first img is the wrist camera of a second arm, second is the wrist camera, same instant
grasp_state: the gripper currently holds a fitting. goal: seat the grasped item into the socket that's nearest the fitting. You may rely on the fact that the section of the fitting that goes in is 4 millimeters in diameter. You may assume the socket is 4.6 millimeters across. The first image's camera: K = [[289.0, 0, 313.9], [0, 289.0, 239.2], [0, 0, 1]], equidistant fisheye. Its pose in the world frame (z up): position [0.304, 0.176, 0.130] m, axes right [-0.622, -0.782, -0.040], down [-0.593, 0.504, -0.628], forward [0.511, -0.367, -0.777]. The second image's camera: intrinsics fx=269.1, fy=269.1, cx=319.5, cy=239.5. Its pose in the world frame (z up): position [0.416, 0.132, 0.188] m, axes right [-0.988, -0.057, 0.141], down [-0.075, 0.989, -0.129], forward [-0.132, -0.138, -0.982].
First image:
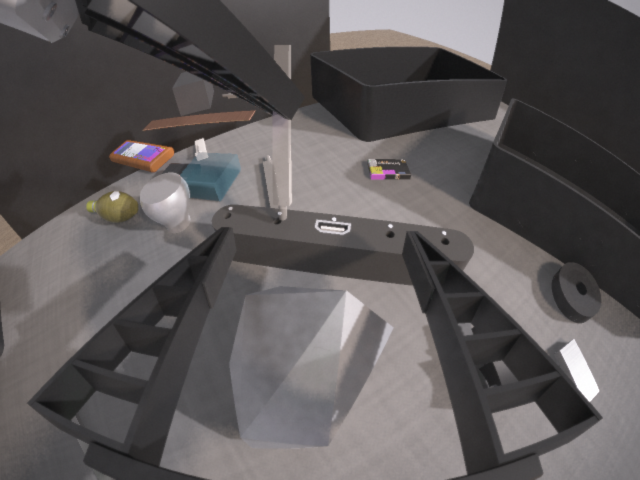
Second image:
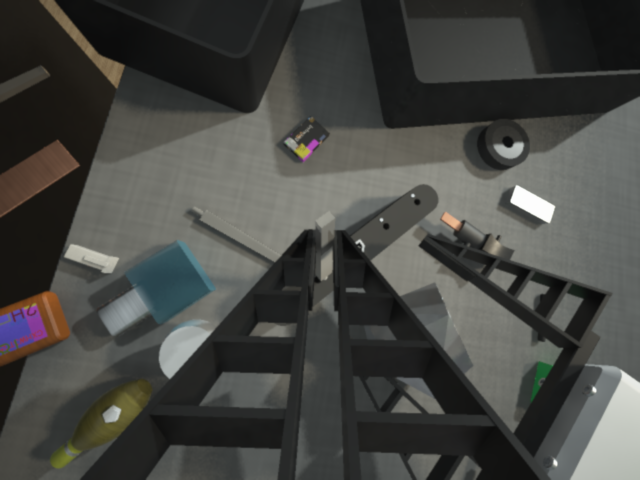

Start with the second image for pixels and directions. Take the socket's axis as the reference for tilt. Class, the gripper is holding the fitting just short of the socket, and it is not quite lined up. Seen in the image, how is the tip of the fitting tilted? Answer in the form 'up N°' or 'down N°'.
down 14°
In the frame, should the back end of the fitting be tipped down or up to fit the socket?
down
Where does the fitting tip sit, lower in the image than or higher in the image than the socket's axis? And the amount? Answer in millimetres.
higher, 1.6 mm
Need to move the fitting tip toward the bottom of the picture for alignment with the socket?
yes
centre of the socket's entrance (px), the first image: (277, 221)
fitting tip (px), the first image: (282, 218)
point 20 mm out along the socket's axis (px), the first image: (271, 190)
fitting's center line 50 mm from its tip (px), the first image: (281, 114)
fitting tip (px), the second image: (323, 277)
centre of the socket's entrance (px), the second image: (317, 279)
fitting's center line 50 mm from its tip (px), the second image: (324, 249)
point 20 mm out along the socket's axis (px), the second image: (322, 280)
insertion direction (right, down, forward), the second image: [-0.14, 0.13, 0.98]
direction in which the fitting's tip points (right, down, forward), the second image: [0.01, 0.36, 0.93]
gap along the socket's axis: 3.2 mm
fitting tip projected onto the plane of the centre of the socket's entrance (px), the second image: (323, 276)
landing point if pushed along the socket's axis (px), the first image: (283, 222)
